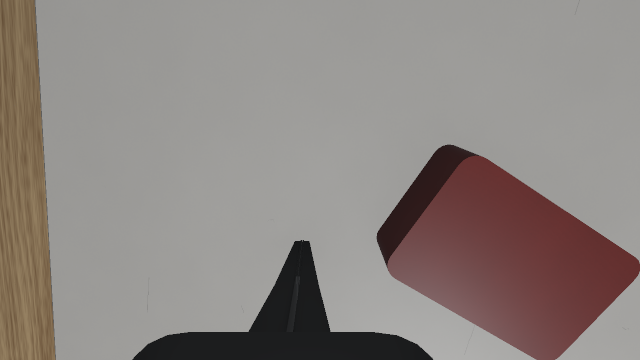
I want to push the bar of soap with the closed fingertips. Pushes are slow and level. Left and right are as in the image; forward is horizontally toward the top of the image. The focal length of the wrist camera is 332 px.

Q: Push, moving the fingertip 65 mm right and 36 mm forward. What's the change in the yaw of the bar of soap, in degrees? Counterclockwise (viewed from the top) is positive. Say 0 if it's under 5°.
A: -23

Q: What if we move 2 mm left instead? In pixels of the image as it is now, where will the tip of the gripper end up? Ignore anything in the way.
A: [298, 253]

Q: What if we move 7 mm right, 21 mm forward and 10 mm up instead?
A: [316, 221]

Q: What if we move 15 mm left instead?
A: [272, 253]
